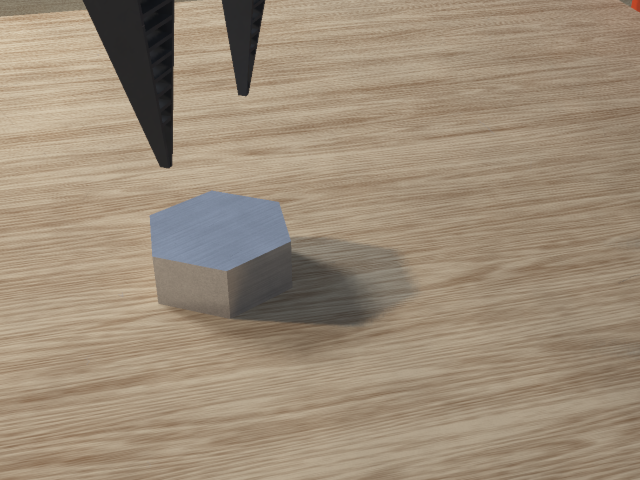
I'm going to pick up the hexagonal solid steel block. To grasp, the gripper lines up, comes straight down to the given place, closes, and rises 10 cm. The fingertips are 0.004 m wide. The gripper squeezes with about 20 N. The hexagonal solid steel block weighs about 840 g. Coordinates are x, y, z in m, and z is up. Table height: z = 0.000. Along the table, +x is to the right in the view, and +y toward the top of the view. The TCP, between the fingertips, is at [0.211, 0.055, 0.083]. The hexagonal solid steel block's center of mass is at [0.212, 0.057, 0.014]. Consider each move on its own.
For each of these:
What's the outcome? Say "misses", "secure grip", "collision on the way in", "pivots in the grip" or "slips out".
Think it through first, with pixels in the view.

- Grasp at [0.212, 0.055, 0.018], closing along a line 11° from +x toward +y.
Open fingertips: [142, 254] and [295, 238]
Their height above the table: 0.018 m
Way in: clear.
The fingers overlap it by 0.010 m from their tips.
Width at the pads: 0.066 m
Once gripped, the pads press on it head-on.
Weight: about 840 g
Center of mass: [220, 251], 0.001 m horizontally from the middle of where it's gripped
The pads can hold that.
Answer: secure grip

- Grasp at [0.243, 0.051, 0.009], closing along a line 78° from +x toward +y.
Open fingertips: [261, 310] and [297, 225]
Their height above the table: 0.009 m
Way in: clear.
The fingers overlap it by 0.019 m from their tips.
They meet a corner or a slope.
That's too steep for friction to hold.
Answer: slips out
